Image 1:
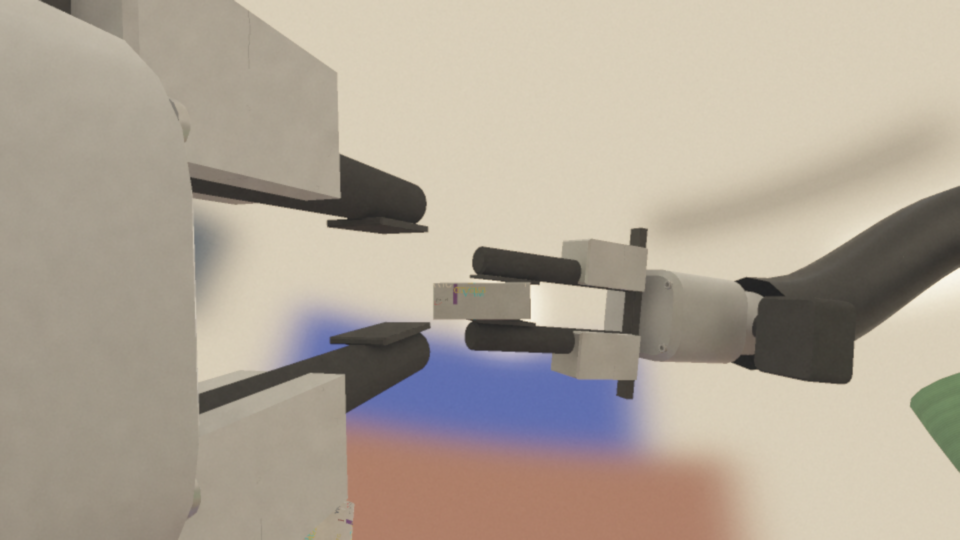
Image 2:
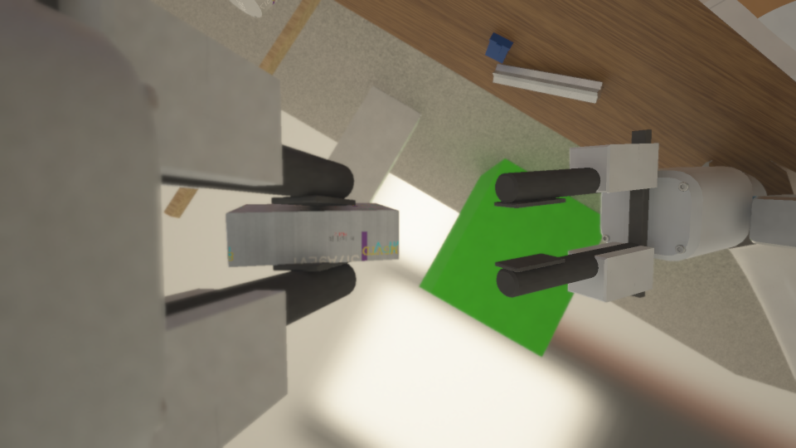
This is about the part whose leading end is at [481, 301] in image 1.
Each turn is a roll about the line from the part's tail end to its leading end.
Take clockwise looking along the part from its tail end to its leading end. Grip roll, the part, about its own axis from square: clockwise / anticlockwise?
clockwise
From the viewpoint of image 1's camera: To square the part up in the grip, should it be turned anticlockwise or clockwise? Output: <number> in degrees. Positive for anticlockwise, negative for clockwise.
-6
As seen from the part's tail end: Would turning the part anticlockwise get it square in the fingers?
yes
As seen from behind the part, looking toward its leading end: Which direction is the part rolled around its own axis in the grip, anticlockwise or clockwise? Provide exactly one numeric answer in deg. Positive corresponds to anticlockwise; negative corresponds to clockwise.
-6
